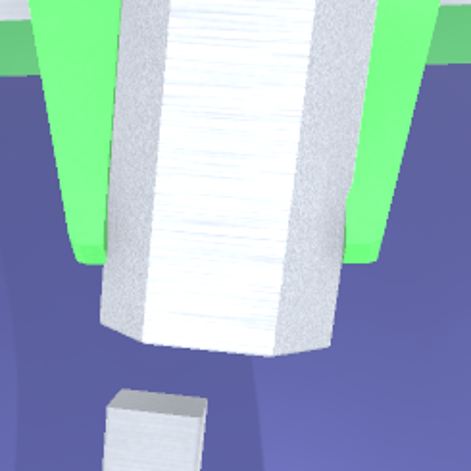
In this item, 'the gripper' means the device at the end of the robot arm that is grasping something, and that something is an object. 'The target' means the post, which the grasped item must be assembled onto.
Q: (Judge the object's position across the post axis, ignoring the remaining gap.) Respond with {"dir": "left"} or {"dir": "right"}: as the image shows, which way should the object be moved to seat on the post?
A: {"dir": "left"}

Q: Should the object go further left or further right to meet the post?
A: left

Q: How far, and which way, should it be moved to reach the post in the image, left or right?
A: 6 mm left

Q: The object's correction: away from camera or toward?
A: Away from the camera.

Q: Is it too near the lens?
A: Yes
